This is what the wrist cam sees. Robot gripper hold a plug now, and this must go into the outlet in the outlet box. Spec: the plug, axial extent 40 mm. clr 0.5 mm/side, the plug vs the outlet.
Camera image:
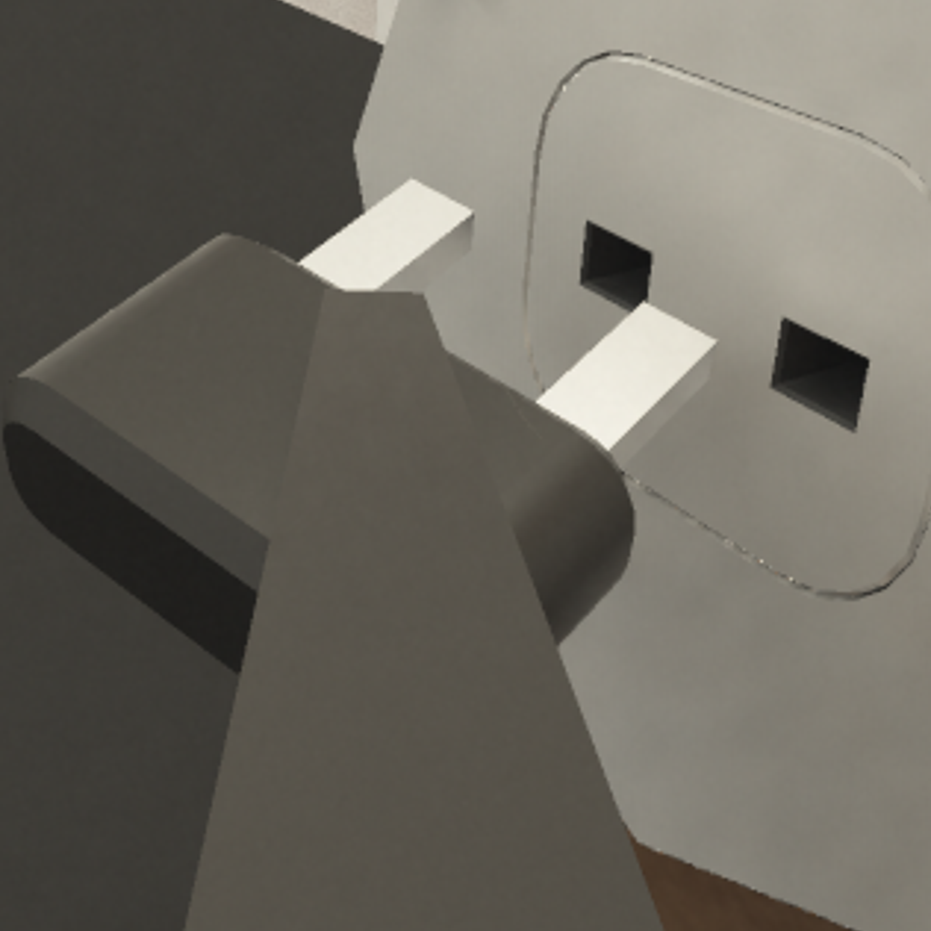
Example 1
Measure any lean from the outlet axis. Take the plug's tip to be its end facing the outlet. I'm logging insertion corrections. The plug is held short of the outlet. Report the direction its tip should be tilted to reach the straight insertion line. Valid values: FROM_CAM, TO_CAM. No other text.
TO_CAM
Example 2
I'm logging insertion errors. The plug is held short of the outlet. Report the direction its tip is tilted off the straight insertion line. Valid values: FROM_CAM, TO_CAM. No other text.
FROM_CAM
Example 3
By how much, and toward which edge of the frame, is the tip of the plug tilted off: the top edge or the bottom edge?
21° toward the top edge
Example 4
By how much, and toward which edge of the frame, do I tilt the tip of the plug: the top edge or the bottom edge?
21° toward the bottom edge
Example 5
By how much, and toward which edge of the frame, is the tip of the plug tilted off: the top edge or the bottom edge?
21° toward the top edge
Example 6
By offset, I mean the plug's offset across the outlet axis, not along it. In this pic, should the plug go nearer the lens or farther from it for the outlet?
Nearer
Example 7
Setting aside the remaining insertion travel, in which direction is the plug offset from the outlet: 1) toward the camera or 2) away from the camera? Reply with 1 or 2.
2
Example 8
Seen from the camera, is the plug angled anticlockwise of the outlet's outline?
No
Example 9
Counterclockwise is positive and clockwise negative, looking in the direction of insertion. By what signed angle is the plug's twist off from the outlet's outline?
-13°
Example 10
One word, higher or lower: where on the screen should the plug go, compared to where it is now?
lower
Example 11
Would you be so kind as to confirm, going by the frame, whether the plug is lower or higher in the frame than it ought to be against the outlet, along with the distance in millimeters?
Higher, 6 mm
